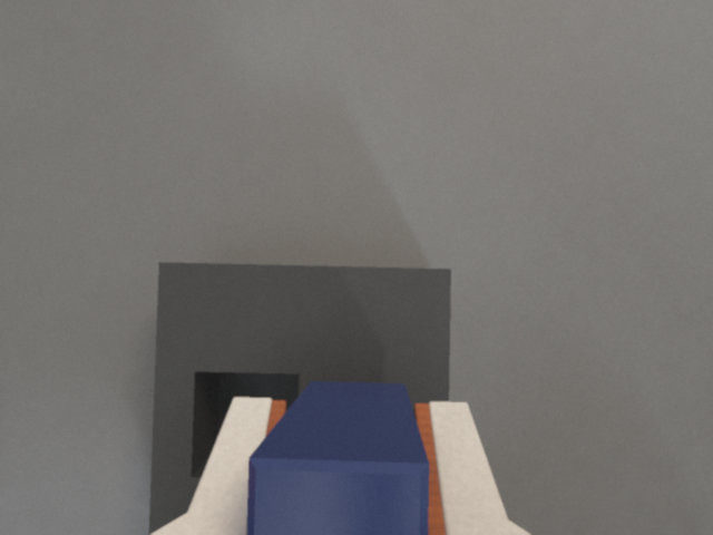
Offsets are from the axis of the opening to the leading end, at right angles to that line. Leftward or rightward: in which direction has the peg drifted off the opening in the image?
Rightward

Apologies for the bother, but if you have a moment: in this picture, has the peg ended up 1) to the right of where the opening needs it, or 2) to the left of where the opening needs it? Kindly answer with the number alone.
1

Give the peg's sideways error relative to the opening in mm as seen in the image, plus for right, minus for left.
+20.5 mm

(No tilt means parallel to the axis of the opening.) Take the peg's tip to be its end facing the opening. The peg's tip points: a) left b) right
b

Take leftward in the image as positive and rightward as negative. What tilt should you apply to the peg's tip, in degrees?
2.3°

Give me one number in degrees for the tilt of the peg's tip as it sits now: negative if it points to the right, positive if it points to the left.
-2.3°
